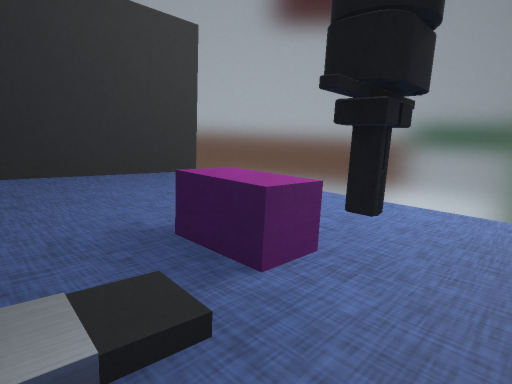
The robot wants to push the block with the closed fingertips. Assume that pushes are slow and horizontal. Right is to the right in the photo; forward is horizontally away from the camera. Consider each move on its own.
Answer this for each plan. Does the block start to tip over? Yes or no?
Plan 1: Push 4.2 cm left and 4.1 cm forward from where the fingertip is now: No
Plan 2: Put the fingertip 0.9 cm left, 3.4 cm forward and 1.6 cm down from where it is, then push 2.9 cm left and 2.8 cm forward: No
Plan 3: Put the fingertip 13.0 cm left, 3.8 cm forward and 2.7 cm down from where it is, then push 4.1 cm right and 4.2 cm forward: No
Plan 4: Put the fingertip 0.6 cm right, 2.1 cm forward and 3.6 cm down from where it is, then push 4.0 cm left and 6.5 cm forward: No
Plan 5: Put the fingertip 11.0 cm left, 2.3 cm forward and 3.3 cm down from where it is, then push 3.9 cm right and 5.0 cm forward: No
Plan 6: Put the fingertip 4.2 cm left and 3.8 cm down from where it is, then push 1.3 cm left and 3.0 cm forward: No
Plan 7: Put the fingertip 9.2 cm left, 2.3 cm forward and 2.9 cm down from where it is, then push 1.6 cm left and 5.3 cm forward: No
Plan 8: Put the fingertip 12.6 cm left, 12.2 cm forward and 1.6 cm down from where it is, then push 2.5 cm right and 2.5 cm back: No
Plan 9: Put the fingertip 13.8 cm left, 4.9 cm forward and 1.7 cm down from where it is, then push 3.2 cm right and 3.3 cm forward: No
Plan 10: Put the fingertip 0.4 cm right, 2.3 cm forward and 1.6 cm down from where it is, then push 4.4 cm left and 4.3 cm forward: No
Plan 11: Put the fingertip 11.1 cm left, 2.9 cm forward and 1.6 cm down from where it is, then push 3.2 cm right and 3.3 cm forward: No
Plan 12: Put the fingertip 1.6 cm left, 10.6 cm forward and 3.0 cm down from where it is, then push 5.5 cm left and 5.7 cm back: No
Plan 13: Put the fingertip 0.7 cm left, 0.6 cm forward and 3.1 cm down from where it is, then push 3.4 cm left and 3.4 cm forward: No
